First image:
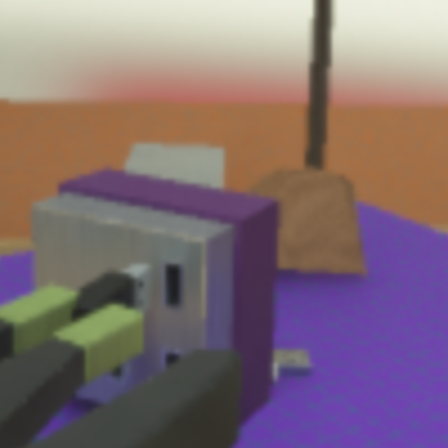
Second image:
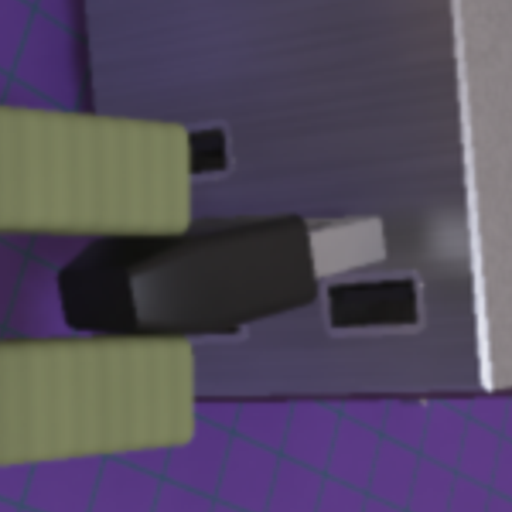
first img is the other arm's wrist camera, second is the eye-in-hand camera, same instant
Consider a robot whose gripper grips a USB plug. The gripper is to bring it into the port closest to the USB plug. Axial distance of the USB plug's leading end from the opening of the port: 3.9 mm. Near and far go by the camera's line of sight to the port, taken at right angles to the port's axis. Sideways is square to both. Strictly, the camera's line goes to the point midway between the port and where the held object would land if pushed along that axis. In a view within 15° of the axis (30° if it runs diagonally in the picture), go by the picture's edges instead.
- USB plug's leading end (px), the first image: [142, 285]
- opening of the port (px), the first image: [173, 285]
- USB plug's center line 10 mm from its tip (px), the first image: [125, 297]
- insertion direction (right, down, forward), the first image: [0.34, -0.30, 0.89]
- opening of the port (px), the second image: [372, 303]
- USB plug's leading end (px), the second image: [340, 239]
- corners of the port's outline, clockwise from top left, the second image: [327, 284], [414, 278], [418, 324], [331, 328]
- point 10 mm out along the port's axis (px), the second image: [304, 310]
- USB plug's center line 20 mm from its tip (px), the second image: [197, 274]
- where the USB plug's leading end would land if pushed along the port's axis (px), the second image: [365, 238]
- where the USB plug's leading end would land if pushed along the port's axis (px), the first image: [150, 281]
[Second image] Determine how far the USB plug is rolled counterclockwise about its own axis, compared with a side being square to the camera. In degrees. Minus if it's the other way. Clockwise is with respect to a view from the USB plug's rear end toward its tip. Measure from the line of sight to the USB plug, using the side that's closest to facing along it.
-9
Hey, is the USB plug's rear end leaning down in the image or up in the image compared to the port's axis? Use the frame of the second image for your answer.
down
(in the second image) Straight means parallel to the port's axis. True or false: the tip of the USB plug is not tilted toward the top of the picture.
False
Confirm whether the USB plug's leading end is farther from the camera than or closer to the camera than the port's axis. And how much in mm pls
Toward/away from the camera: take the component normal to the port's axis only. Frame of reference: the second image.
0.2 mm farther
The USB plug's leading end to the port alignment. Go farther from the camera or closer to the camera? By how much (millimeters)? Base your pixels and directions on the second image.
0.2 mm closer
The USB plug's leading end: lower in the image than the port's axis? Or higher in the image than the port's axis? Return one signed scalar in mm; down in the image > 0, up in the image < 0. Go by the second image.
-7.0
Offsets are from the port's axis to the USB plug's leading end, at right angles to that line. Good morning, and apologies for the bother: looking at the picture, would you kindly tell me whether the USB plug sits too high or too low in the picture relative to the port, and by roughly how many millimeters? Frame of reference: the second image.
Too high, by 7.0 mm
